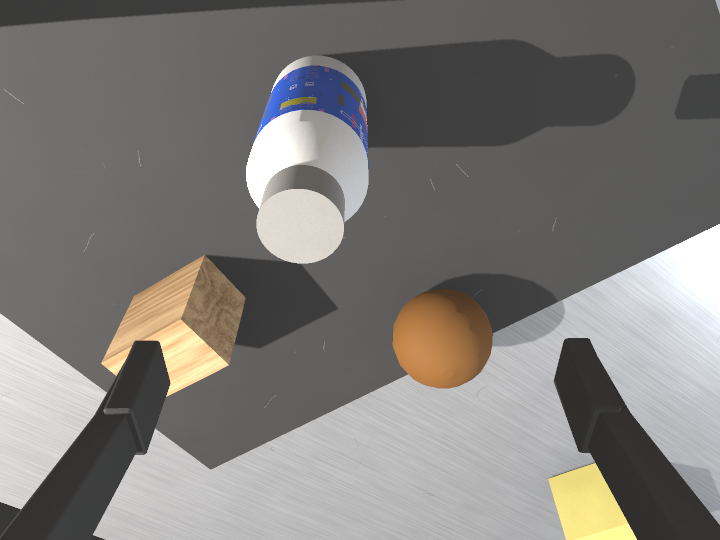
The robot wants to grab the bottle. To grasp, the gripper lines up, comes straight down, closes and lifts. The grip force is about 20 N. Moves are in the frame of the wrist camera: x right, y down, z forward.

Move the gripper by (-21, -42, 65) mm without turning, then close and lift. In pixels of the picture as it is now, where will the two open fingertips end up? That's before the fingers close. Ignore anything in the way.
(164, 216) and (438, 215)

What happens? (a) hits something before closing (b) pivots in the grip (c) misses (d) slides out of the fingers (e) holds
e

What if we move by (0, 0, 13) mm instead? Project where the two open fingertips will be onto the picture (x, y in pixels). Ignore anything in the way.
(181, 355) and (542, 353)
